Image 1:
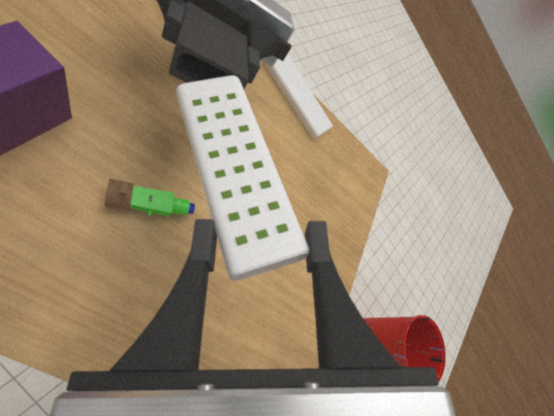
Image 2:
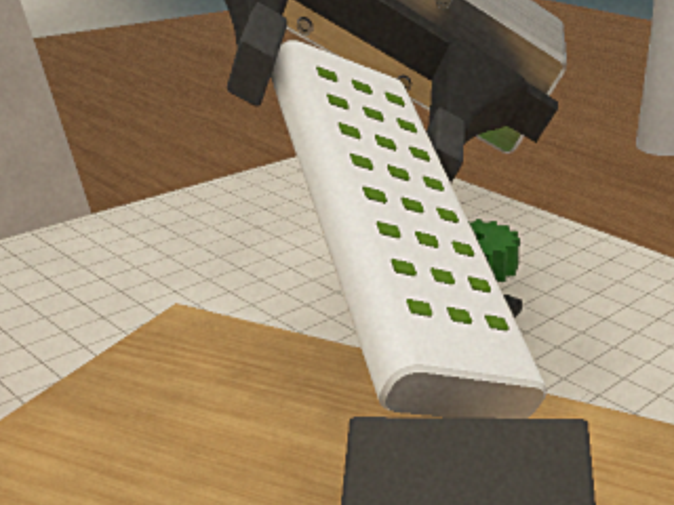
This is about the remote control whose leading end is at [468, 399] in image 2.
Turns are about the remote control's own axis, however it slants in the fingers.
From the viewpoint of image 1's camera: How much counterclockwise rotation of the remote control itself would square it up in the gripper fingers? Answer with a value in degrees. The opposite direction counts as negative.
2
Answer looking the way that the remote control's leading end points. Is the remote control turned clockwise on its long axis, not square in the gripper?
Yes
